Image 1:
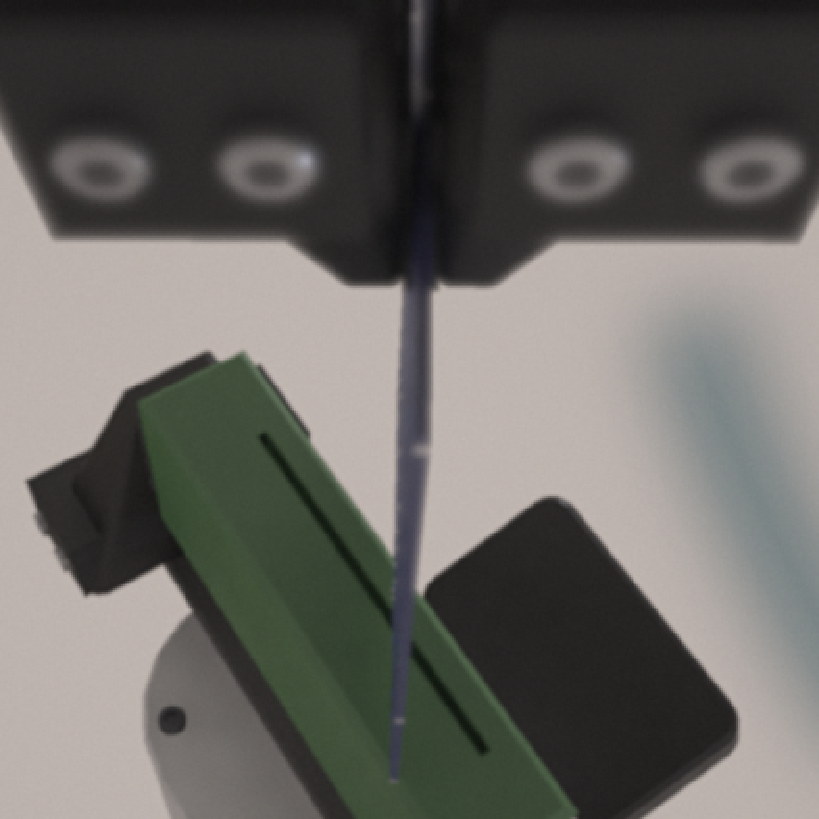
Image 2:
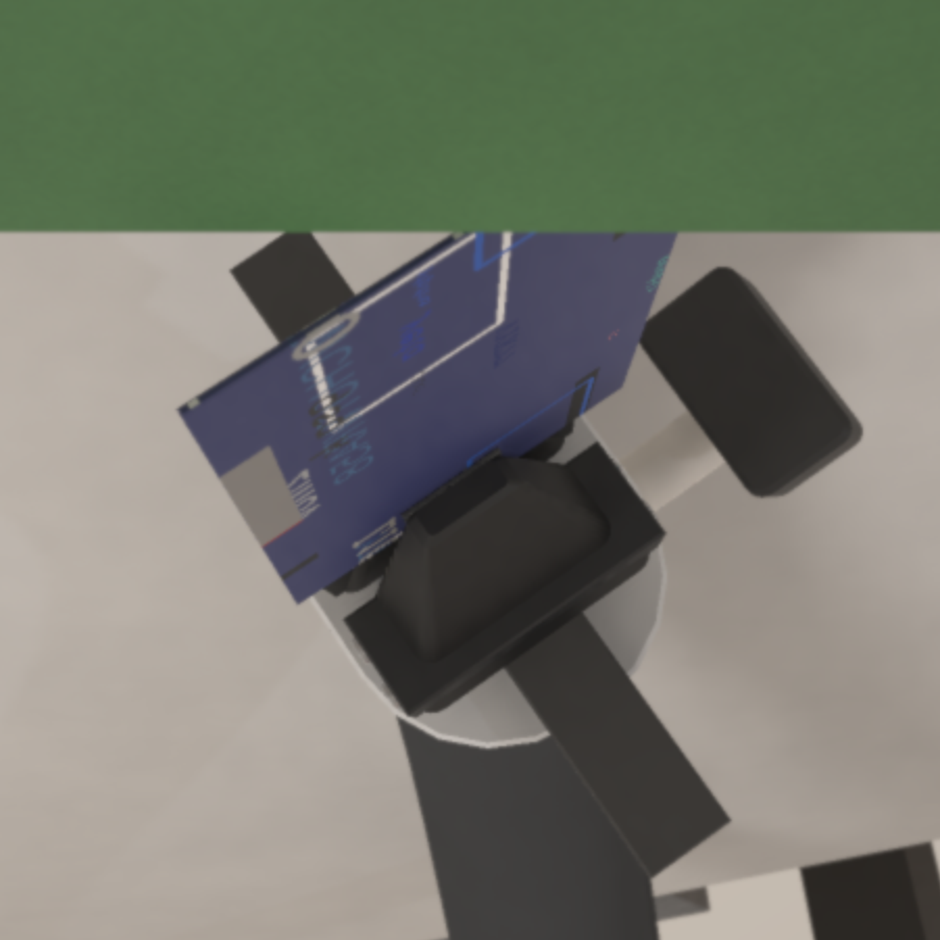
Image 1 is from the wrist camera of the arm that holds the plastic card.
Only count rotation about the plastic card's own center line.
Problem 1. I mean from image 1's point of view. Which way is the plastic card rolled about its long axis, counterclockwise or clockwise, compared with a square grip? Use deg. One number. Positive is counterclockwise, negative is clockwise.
0.1

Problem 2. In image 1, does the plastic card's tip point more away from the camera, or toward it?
Away

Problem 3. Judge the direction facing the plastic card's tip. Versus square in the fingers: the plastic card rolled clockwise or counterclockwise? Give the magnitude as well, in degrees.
Clockwise, 0.1°

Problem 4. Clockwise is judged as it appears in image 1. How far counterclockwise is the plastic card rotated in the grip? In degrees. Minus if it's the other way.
0.1

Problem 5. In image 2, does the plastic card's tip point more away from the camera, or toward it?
Toward

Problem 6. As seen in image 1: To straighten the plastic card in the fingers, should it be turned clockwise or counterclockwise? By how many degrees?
Clockwise, 0.1°
